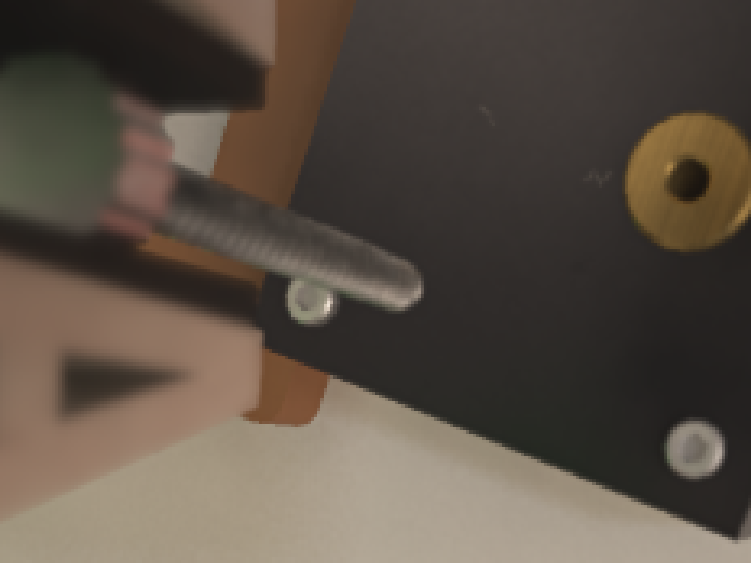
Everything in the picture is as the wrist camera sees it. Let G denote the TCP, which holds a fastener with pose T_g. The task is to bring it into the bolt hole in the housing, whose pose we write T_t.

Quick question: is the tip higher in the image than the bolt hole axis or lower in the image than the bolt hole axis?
Lower
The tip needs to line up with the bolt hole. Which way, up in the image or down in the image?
Up
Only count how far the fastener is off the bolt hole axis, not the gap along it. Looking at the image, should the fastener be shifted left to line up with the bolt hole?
No
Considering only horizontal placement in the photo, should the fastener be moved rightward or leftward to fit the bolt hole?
It should be moved rightward.
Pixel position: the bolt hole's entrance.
x=688, y=179
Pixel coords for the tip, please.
x=399, y=286
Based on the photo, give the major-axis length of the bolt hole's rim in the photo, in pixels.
45
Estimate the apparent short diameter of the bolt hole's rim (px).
41
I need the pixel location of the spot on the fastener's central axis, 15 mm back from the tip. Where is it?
x=229, y=222
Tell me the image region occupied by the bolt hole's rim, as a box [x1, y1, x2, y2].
[667, 157, 709, 200]
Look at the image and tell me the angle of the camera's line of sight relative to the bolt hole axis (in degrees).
21.0
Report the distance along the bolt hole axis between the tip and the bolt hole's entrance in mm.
22 mm
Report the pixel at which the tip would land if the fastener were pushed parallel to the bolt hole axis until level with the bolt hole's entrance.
x=537, y=336
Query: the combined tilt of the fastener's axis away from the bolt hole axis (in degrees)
0.0
